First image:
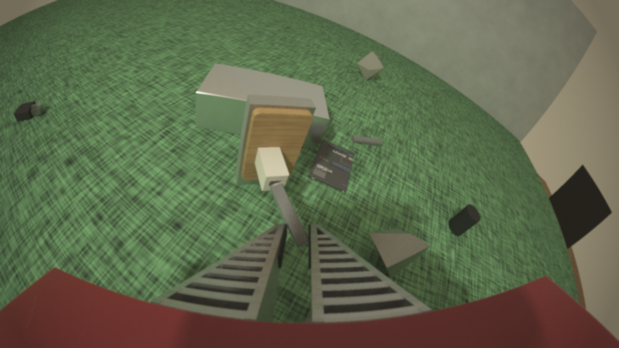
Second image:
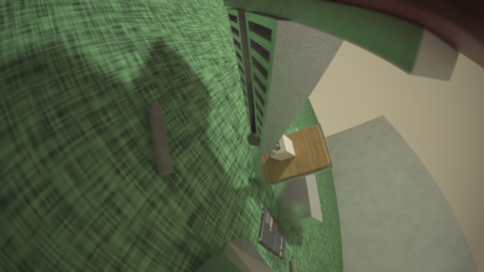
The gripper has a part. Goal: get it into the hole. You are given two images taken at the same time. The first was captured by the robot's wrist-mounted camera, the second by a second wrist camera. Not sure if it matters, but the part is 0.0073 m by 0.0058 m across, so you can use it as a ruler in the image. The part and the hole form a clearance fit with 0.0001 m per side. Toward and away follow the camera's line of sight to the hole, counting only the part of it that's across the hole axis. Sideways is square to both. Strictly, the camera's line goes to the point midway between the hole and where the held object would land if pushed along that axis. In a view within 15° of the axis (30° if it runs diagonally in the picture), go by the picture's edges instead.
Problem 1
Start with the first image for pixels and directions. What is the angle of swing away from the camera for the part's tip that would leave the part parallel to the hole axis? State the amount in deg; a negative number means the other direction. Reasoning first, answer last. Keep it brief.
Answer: If it were straight, the part would be seen about 56° from end-on
It's seen about 59° from end-on
Its tail end leans 59 - 56 = 3° farther from the camera, so its tip points closer to the camera
Final answer: 3
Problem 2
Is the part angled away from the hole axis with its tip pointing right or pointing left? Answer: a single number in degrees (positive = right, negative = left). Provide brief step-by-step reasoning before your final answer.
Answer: Tip at [276, 186]
30 mm back along its center line: [298, 233]
If it were straight, that would be at [291, 234]
The difference has a component of 6.9 px right
At about 2.02 px/mm, that's 6.9 / 2.02 = 3.4 mm
Its tail end leans asin(3.4 / 30) = 7° that way, so its tip points left
Final answer: -7
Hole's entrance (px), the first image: [275, 183]
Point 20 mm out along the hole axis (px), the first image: [284, 213]
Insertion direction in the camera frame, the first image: [-0.32, -0.77, 0.56]
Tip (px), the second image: [275, 144]
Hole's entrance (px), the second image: [276, 145]
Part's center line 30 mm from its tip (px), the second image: [257, 140]
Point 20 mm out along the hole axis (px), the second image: [265, 139]
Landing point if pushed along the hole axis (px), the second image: [276, 145]
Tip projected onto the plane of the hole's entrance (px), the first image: [275, 183]
